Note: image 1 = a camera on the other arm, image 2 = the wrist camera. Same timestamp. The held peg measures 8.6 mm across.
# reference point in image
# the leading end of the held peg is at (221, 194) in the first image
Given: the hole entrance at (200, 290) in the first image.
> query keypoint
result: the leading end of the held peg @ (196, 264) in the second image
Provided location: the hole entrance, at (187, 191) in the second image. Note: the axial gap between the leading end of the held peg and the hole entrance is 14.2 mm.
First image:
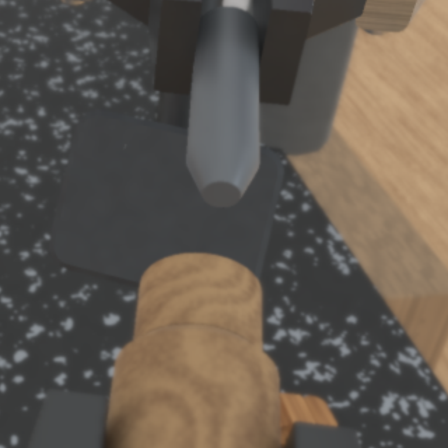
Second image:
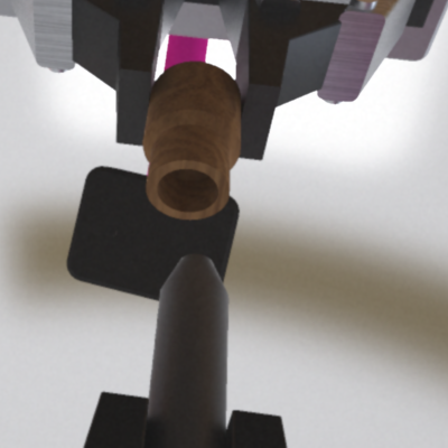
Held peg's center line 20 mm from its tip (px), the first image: (225, 81)
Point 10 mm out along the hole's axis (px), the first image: (204, 215)
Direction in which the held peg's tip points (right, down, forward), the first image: [-0.12, 0.69, -0.72]
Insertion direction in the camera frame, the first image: [-0.13, 0.69, -0.72]
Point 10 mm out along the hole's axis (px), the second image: (183, 242)
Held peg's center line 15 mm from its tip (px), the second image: (189, 366)
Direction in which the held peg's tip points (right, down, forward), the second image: [0.12, -0.69, 0.71]
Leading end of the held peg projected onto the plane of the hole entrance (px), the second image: (201, 188)
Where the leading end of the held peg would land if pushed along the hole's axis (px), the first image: (217, 298)
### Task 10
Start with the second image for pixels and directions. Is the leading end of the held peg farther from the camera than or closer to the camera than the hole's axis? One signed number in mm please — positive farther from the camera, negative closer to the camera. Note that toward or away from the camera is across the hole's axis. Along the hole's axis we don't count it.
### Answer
-0.8
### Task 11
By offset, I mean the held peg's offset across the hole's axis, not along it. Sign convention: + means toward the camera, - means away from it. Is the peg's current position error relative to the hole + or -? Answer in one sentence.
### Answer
The error is +.
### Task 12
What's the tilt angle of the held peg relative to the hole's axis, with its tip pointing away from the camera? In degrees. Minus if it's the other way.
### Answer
0
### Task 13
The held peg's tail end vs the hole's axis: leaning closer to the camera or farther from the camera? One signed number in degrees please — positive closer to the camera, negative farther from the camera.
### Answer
0
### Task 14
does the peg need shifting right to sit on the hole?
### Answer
no
